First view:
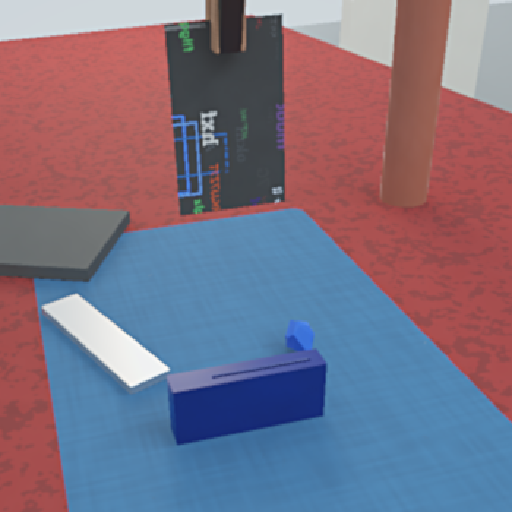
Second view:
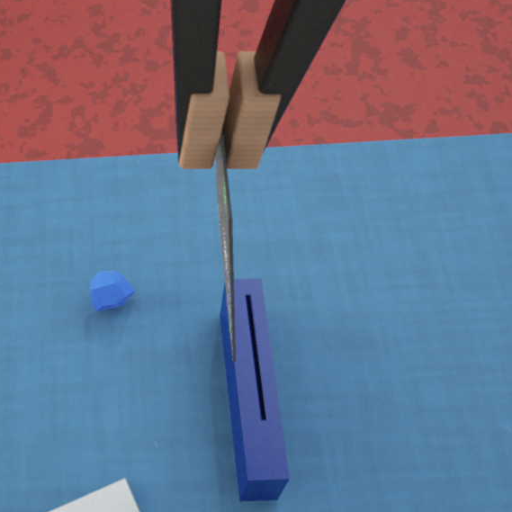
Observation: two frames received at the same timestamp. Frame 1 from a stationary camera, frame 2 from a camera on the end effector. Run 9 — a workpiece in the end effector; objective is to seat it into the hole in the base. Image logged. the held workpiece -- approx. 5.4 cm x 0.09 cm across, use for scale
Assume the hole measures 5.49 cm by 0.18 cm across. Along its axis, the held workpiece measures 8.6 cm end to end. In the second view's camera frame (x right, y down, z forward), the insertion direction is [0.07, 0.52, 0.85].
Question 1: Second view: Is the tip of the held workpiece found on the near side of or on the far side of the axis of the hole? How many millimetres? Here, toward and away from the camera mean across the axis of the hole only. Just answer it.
14.1 mm to the near side
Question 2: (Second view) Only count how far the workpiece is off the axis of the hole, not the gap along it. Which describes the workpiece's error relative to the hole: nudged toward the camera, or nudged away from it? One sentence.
It's nudged toward the camera.
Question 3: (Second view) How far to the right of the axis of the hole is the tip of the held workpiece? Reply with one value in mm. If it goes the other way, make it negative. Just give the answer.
-15.7
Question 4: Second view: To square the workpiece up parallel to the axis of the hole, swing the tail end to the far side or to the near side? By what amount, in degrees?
1.8° to the far side
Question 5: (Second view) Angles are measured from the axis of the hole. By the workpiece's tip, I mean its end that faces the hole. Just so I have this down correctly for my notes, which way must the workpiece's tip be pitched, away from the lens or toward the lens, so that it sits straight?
Toward
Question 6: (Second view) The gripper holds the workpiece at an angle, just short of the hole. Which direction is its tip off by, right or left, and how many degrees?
Right, 4.9 degrees
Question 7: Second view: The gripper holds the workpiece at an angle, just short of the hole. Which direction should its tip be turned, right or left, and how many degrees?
Left, 4.9 degrees
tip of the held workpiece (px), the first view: (233, 208)
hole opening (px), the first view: (261, 368)
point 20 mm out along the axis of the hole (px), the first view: (261, 337)
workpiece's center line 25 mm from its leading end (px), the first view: (230, 158)
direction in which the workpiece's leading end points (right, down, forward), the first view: [0.06, 0.87, 0.48]
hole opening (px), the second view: (255, 354)
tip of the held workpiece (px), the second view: (226, 282)
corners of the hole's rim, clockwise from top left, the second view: (246, 296), (250, 295), (266, 418), (261, 418)
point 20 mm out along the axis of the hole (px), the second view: (261, 335)
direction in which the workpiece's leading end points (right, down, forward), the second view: [0.16, 0.51, 0.85]
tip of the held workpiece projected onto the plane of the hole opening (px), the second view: (211, 376)
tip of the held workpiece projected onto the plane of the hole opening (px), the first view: (236, 352)
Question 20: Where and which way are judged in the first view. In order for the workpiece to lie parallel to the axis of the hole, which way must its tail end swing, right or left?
right
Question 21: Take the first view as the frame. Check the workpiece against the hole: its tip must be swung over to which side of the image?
Left
